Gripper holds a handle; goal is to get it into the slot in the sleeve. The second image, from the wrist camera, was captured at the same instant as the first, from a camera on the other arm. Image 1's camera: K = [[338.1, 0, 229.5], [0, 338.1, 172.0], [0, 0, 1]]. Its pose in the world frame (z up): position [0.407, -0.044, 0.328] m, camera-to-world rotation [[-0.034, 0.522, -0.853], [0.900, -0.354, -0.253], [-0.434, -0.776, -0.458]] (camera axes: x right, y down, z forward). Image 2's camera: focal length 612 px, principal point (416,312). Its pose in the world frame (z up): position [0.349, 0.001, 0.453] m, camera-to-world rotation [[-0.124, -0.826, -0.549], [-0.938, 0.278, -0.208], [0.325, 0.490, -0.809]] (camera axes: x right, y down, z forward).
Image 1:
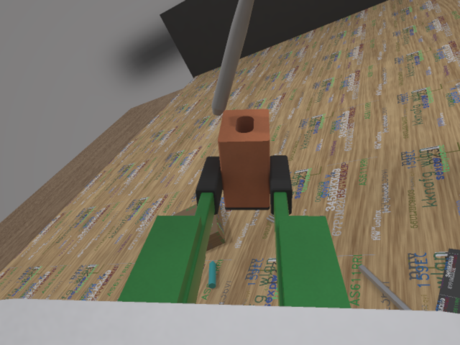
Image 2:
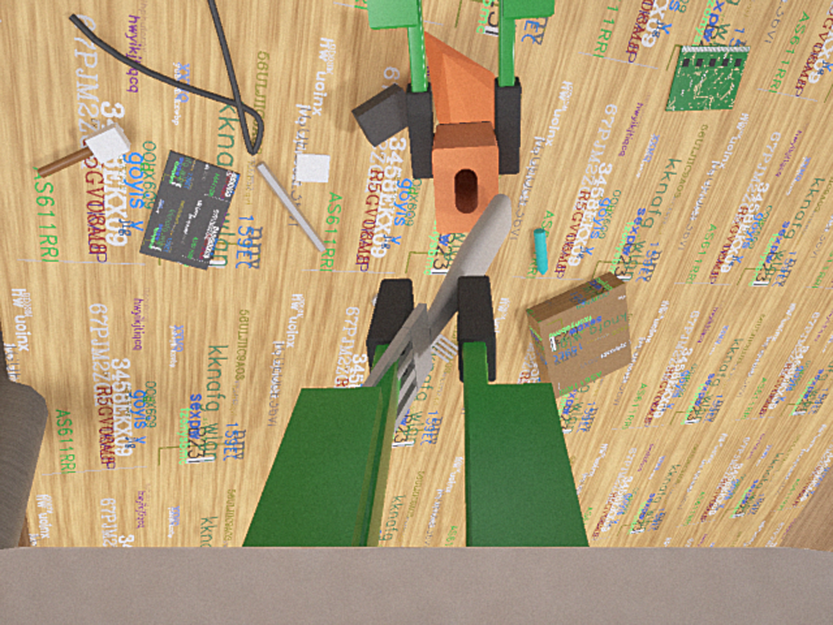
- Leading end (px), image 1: (217,111)
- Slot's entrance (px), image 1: (244,124)
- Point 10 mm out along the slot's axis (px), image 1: (243,103)
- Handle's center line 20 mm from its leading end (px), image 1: (228,68)
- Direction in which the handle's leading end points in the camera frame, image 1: [-0.26, 0.81, 0.52]
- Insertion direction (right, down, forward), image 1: [0.07, 0.80, 0.59]
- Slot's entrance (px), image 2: (466,191)
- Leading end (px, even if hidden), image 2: (504,208)
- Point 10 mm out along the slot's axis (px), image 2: (466,201)
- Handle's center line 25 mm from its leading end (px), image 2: (483,243)
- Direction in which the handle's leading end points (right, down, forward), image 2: [0.37, -0.54, 0.76]
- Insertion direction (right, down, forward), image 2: [0.06, -0.48, 0.87]
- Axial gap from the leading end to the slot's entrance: 3.6 mm
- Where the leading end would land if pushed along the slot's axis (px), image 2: (503,205)
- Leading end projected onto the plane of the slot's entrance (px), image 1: (218,119)
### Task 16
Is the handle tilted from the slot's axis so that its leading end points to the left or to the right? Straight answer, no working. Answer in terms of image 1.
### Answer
Left
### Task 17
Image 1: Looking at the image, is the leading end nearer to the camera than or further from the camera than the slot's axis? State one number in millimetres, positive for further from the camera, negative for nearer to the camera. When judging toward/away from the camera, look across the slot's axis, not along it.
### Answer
6.7
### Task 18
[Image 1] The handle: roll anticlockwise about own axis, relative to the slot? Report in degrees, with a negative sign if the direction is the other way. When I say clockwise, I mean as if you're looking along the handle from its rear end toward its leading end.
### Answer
0
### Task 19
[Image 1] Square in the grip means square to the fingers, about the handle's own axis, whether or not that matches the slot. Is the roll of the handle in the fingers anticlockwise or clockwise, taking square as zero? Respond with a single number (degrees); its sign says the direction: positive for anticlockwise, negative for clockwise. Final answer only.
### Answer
1
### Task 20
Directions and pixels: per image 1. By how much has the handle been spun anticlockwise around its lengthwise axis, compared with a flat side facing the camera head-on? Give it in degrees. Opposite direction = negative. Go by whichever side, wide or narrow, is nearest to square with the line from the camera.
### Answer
0
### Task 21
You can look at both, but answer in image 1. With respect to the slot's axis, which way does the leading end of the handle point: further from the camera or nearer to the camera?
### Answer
Nearer
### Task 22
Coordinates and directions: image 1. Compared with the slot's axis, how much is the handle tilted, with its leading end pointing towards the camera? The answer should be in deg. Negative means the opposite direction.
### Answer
3
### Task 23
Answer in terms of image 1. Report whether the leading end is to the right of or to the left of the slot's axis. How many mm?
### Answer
11.8 mm left
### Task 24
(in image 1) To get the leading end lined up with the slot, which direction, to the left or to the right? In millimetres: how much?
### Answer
11.8 mm right
